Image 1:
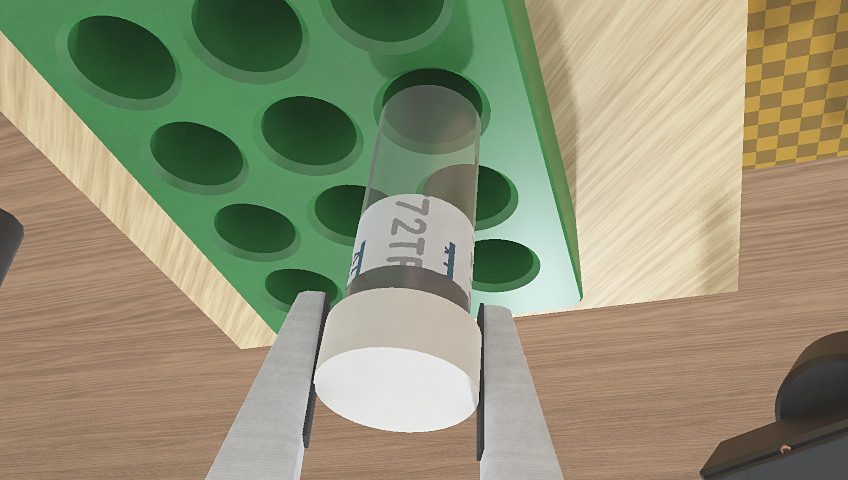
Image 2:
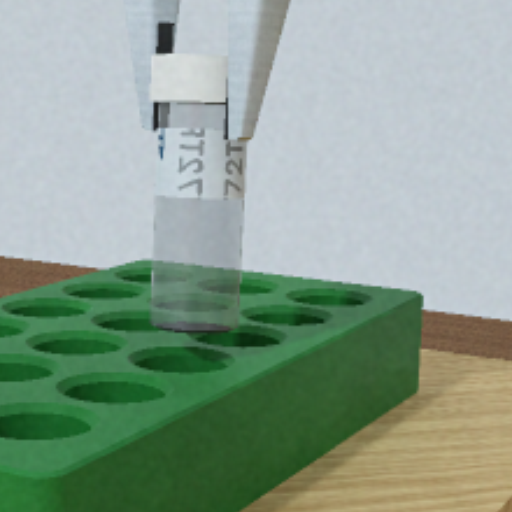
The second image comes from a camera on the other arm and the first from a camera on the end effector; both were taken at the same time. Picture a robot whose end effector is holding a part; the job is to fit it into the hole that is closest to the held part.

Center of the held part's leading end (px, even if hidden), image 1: (430, 123)
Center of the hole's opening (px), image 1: (431, 113)
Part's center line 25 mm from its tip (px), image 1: (420, 200)
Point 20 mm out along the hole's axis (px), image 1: (427, 174)
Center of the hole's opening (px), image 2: (181, 359)
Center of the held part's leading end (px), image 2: (193, 327)
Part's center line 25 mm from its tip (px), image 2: (198, 232)
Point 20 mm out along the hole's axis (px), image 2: (182, 284)
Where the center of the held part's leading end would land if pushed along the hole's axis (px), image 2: (193, 356)
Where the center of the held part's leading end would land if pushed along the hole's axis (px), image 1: (432, 100)
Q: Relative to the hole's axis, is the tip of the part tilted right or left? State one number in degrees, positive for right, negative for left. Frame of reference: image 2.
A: -1
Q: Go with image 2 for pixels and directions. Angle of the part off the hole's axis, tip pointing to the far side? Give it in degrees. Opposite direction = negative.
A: -4
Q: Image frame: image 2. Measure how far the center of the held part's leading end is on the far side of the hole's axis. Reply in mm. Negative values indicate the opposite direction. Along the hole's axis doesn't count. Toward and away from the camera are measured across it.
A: 2.9
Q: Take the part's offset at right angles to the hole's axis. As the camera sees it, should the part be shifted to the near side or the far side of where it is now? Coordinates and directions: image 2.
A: the near side
